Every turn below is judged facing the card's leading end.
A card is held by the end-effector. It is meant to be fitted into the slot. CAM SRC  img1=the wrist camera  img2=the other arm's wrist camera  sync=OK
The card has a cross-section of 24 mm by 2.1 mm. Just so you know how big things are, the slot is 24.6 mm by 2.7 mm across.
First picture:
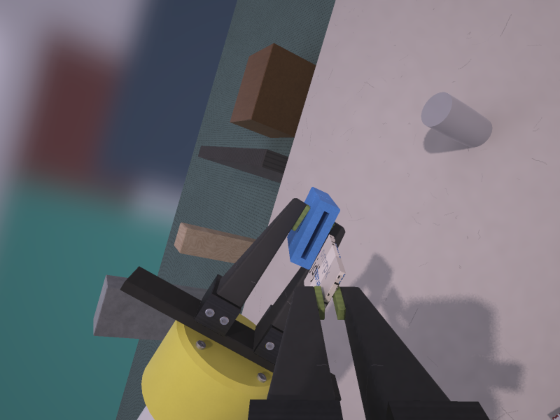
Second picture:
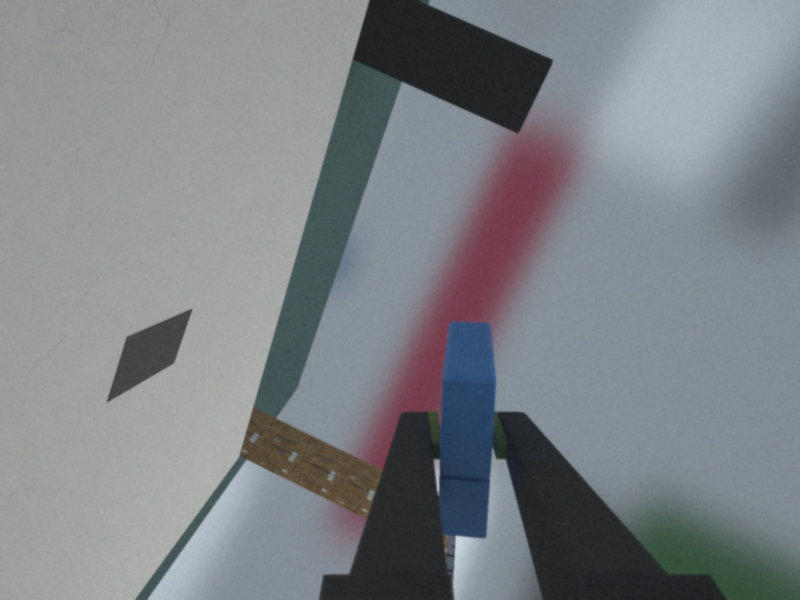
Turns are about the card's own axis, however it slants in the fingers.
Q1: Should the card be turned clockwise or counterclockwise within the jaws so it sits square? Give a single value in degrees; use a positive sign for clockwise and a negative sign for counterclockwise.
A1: 25
